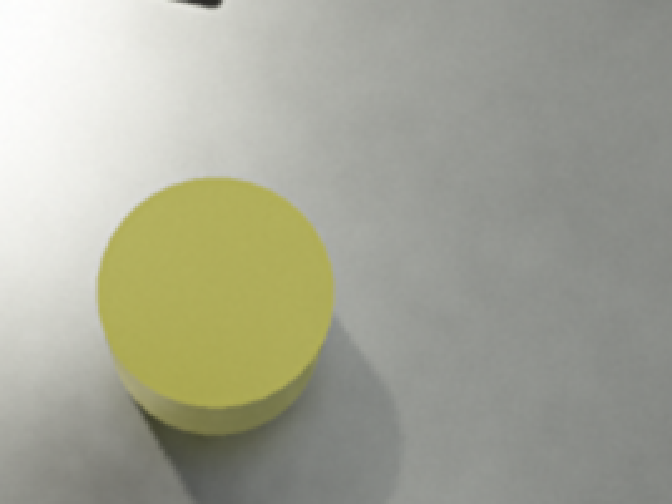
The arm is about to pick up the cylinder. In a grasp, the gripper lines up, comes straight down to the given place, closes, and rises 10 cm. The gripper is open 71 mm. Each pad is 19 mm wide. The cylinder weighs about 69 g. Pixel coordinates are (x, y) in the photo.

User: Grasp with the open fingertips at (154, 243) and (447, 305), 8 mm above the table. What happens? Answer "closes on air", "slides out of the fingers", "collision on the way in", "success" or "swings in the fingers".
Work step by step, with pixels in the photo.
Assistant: Way in: a finger hits the cylinder at (134, 244).
Answer: collision on the way in
